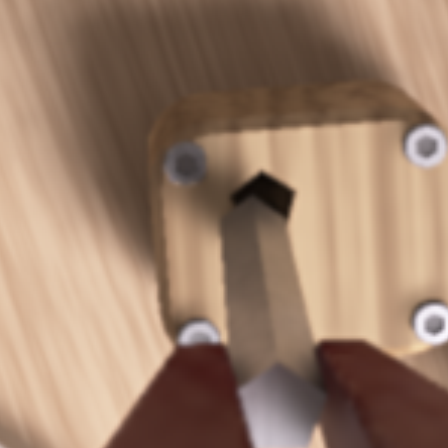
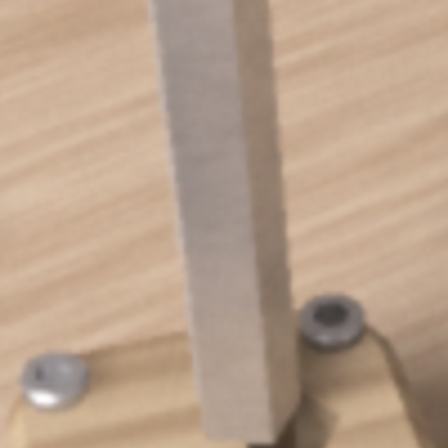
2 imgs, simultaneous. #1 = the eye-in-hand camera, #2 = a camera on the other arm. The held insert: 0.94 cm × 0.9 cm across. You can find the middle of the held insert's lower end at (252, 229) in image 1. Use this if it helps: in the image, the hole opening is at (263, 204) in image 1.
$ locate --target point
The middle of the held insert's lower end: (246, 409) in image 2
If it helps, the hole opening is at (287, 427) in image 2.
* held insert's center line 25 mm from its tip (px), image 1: (259, 277)
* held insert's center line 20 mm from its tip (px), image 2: (228, 241)
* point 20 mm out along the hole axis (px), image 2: (275, 267)
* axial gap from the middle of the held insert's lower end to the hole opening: 1 mm
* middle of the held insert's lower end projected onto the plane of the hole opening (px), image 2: (247, 419)
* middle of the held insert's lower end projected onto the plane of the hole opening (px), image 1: (251, 227)
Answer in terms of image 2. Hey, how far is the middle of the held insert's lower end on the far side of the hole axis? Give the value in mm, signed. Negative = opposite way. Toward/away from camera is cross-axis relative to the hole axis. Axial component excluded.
1
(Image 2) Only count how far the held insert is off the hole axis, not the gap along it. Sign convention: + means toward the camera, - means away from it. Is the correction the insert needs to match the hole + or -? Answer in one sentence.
The correction is +.
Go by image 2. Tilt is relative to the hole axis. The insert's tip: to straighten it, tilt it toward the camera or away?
Away, by 2°.
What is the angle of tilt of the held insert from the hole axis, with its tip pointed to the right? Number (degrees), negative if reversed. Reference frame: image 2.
0
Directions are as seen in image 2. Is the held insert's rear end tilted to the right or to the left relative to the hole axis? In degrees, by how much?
0°
